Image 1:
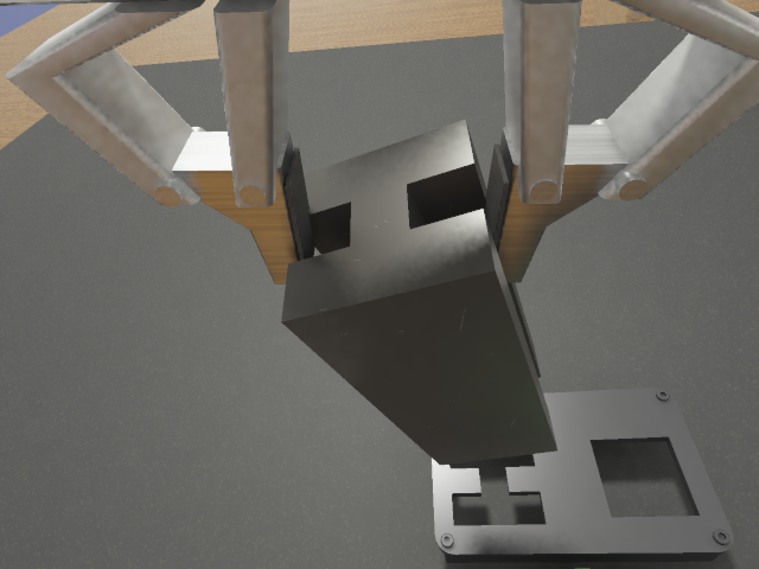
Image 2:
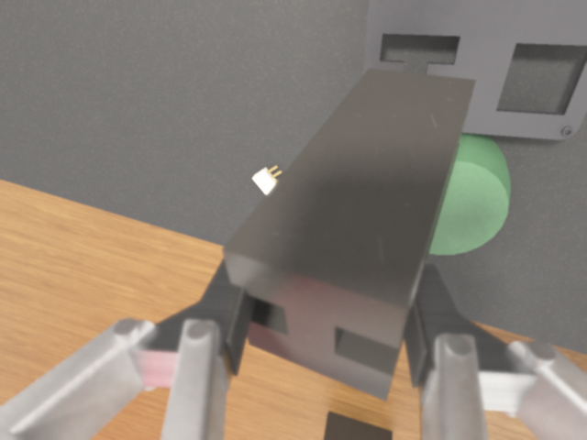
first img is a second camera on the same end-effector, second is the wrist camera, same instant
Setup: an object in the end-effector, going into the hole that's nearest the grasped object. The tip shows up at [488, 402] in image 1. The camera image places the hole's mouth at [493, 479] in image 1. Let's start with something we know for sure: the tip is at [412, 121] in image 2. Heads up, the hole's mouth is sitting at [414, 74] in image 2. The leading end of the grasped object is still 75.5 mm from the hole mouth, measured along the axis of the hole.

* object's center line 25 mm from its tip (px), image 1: [472, 375]
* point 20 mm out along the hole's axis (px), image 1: [493, 462]
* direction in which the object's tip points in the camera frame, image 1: [0.38, 0.53, 0.76]
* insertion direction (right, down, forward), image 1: [0.17, 0.67, 0.72]
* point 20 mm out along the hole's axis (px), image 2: [415, 83]
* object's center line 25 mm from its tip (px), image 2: [397, 152]
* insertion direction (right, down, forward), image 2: [0.22, -0.57, 0.79]
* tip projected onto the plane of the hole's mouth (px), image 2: [409, 75]
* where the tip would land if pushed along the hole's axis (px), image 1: [488, 481]
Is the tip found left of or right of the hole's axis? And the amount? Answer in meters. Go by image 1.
0.0023 m left
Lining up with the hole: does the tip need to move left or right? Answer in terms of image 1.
right
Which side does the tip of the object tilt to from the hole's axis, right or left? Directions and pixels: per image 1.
right
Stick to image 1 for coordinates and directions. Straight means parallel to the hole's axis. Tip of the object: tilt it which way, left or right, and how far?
11.3° to the left
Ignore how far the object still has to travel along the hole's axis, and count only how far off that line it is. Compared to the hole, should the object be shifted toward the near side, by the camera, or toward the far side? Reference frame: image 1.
Toward the far side, 1.2 mm.
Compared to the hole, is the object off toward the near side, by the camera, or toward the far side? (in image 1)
Toward the near side, 1.2 mm.
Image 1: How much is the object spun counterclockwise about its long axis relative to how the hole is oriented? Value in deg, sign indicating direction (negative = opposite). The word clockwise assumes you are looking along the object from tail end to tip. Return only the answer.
0.7
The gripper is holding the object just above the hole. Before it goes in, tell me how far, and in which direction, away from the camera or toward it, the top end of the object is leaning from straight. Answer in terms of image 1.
9.7 degrees, toward the camera
